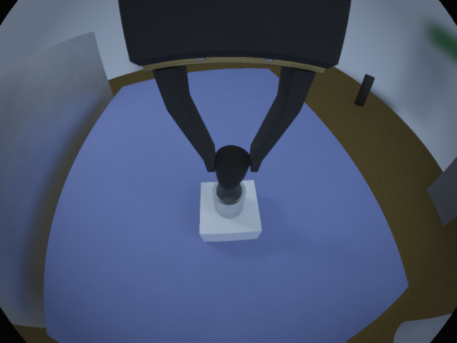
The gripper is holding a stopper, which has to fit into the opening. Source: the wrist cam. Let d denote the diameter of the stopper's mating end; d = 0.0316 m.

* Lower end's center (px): (228, 180)
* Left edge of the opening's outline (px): (215, 190)
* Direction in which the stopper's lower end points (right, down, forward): [-0.11, 0.62, 0.77]
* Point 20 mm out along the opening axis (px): (229, 180)
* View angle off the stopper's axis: 35 deg
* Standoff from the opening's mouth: 24.4 mm
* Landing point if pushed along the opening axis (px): (228, 191)
